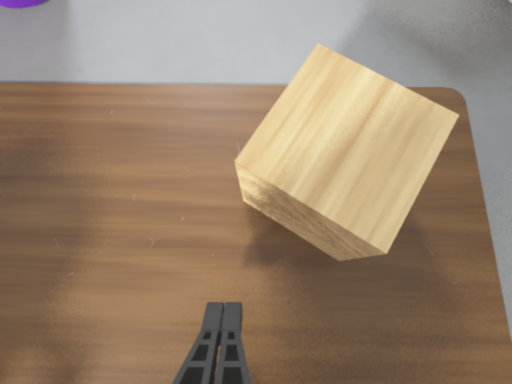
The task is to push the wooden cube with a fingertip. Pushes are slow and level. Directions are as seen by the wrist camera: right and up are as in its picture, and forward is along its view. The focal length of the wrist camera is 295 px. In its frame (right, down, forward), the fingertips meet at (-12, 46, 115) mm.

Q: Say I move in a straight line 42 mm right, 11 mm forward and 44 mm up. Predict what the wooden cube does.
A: It slides, and turns counterclockwise by about 15° (seen from above).
